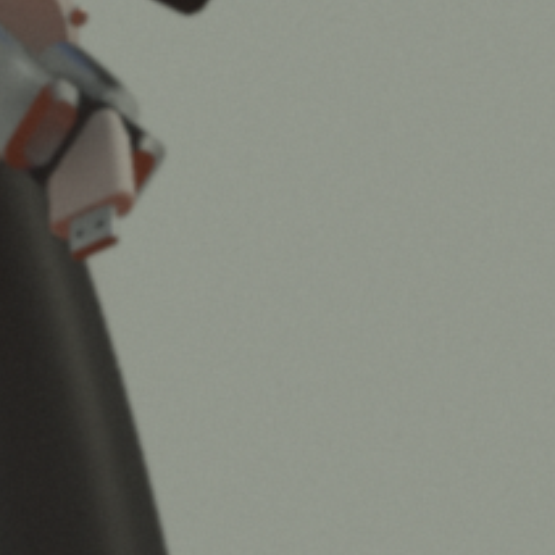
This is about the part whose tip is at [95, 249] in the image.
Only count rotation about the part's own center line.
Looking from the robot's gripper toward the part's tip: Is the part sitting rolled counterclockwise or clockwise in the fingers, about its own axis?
counterclockwise
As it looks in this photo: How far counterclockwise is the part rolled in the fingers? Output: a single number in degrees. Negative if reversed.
-18
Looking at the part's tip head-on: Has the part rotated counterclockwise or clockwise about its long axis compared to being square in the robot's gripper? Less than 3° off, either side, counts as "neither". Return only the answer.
clockwise
